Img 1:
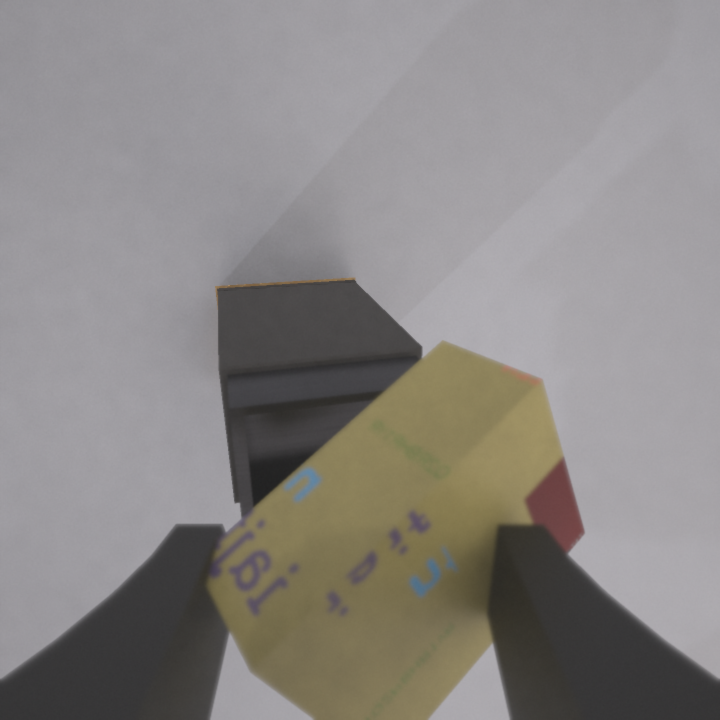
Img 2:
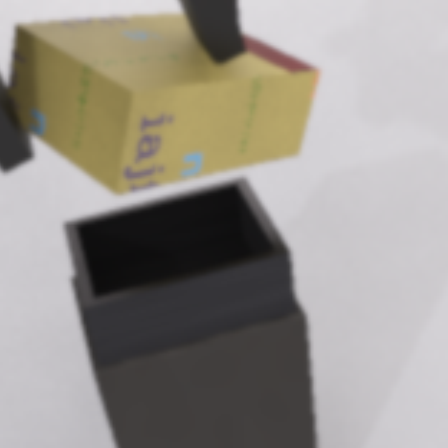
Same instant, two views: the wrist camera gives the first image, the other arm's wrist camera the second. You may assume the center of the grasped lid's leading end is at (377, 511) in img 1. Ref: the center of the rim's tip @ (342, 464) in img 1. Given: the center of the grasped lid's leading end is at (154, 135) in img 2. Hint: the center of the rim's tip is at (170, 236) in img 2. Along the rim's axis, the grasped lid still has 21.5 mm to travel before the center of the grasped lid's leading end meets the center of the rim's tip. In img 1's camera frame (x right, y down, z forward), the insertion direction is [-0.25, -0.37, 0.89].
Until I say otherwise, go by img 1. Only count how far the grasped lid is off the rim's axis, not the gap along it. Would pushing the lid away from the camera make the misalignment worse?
No

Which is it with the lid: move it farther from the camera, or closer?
Move it farther from the camera, 4.2 mm.

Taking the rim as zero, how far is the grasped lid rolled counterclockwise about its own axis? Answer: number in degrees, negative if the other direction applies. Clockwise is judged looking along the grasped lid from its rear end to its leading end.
28

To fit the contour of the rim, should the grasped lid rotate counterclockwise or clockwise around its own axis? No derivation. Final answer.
Clockwise

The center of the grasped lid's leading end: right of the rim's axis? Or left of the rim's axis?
Right

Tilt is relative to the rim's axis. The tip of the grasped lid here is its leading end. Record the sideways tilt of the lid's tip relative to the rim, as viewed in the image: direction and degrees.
Left, 19°

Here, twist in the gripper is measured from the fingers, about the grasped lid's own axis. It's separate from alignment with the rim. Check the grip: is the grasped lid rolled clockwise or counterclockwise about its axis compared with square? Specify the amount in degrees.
Counterclockwise, 28 deg
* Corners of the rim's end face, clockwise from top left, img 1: (228, 408), (443, 383), (434, 510), (244, 543)
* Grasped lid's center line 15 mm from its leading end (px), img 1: (438, 566)
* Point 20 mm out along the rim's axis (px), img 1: (368, 529)
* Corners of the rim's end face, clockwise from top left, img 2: (62, 222), (245, 175), (291, 252), (82, 308)
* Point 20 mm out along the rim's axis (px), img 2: (154, 154)
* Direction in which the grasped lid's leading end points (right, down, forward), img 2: [-0.21, 0.84, 0.50]
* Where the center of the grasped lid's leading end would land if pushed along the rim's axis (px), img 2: (170, 223)
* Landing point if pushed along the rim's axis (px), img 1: (347, 443)
